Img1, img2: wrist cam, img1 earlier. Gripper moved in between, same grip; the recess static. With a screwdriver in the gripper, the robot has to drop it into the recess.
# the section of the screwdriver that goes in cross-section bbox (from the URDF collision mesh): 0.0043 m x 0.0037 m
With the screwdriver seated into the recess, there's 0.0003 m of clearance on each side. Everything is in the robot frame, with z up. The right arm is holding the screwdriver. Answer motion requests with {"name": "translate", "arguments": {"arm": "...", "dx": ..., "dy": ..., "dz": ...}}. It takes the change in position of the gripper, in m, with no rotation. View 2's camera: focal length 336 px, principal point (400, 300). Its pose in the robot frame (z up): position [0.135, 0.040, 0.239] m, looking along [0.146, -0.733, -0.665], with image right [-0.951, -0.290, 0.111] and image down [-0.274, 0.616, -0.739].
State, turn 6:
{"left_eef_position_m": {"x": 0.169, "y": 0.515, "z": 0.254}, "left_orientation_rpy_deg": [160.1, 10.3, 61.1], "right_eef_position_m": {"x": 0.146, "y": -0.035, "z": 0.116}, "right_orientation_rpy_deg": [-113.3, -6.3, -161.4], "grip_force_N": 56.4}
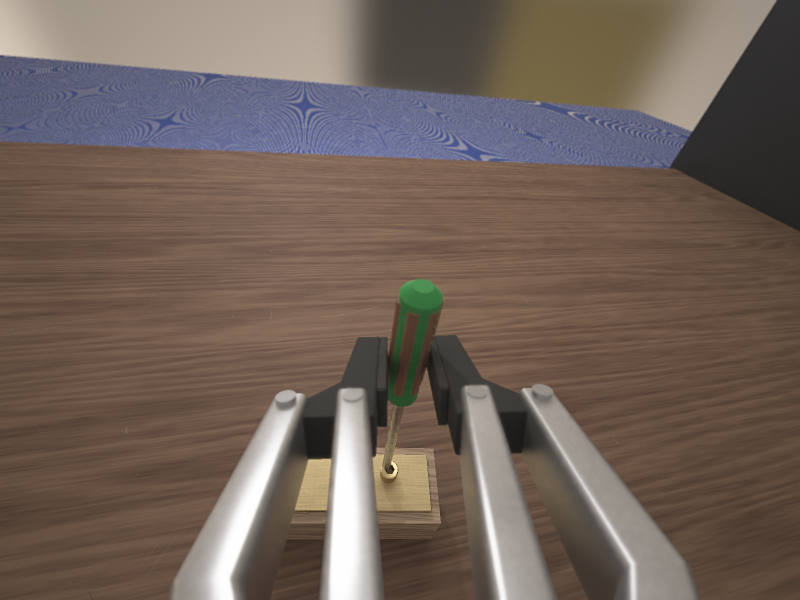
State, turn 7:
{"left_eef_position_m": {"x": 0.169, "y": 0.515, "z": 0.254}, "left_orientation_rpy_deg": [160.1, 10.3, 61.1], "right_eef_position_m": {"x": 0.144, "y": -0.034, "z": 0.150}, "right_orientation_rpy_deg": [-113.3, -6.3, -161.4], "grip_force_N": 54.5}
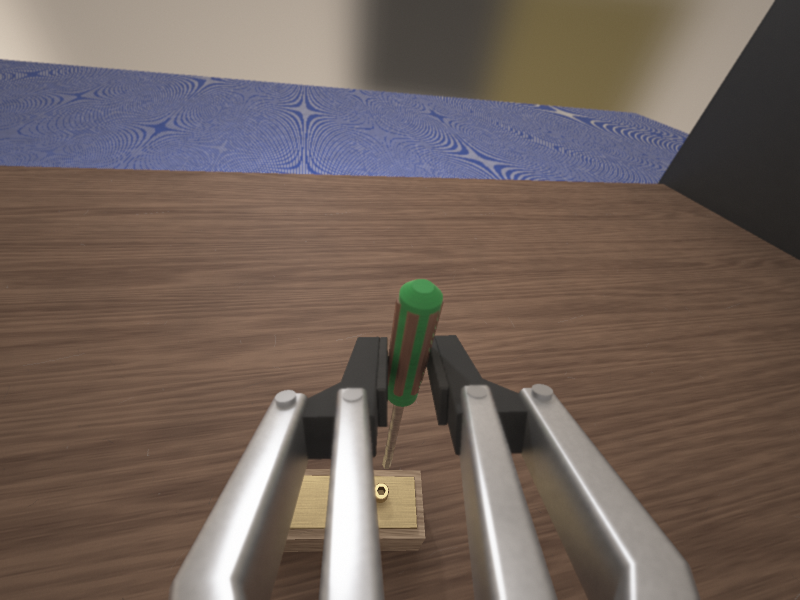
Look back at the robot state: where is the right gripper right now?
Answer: {"x": 0.144, "y": -0.034, "z": 0.150}
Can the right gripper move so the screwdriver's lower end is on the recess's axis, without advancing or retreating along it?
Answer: {"name": "translate", "arguments": {"arm": "right", "dx": 0.000, "dy": 0.000, "dz": 0.000}}
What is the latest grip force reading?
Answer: 54.5 N
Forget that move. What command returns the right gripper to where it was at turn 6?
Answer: {"name": "translate", "arguments": {"arm": "right", "dx": 0.002, "dy": -0.001, "dz": -0.034}}
